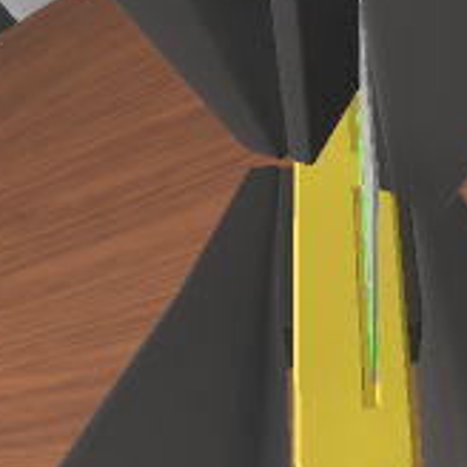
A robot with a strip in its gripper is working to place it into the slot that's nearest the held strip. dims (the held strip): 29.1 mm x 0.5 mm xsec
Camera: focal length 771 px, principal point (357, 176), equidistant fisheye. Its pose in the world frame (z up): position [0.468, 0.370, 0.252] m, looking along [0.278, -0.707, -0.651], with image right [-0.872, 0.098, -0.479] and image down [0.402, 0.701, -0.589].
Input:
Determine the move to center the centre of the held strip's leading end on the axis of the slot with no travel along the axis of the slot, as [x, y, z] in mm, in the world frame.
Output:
[0.2, 0.0, 0.1]

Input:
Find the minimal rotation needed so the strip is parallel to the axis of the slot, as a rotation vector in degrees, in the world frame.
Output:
[0, 0, 0]

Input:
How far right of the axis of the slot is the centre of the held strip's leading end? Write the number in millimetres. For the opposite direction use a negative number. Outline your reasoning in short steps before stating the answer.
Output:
Leading end at (366, 264), slot at (365, 286)
Gap along the axis ≈ 4.9 mm
Pushed straight in, it lands at (367, 286)
Its miss has a component of 1.8 px right
Scale that way ≈ 8.53 px/mm
Offset = 1.8 / 8.53 = 0.2 mm
Answer: 0.2

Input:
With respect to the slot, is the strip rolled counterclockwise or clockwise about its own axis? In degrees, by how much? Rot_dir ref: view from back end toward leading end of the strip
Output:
0°

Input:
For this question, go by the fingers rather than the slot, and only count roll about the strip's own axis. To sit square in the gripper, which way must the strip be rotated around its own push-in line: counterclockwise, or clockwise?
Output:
It must be rotated clockwise, by 26 degrees.
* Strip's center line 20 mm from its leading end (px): (366, 150)
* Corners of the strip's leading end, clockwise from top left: (359, 168), (363, 168), (376, 378), (371, 378)
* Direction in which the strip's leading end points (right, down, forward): [0.01, 0.61, 0.79]
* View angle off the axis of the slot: 30°
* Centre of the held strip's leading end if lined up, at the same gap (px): (365, 265)
